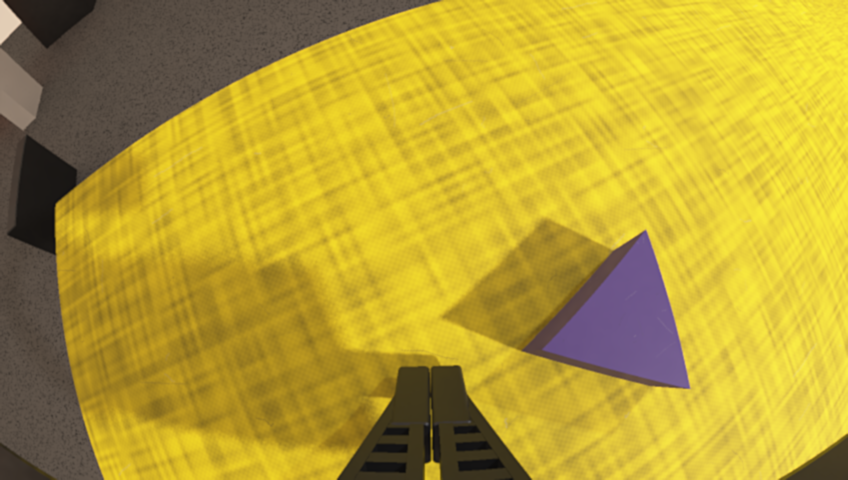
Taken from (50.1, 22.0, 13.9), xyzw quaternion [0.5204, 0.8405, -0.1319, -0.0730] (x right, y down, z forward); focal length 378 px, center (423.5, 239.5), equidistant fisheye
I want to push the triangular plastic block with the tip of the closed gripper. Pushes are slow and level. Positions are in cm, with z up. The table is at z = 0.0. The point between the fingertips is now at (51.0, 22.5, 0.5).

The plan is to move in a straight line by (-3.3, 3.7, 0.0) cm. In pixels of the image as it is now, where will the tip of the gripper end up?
(560, 343)

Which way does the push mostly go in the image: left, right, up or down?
right

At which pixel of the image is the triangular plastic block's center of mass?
(615, 326)

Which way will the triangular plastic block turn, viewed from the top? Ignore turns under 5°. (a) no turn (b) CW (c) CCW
a

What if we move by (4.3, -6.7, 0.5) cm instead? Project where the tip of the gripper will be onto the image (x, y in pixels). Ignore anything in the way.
(218, 393)
